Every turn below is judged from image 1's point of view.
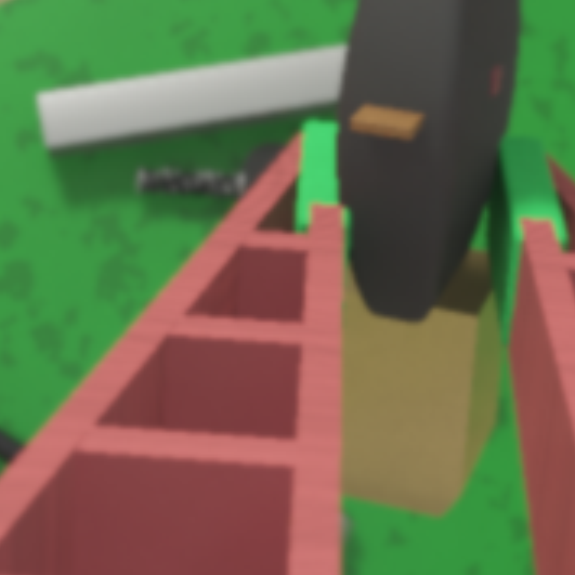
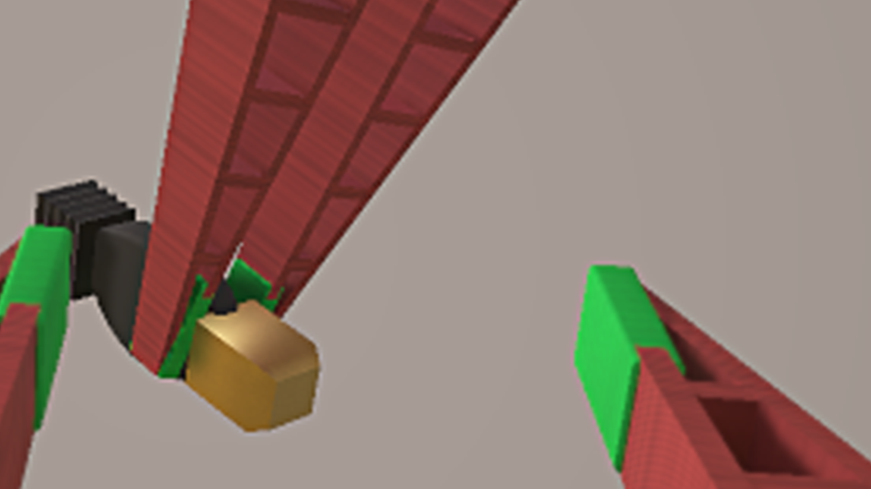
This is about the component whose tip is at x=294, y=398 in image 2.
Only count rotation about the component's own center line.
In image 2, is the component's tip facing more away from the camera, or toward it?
toward

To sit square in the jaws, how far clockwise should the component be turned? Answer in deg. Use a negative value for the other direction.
-17.0
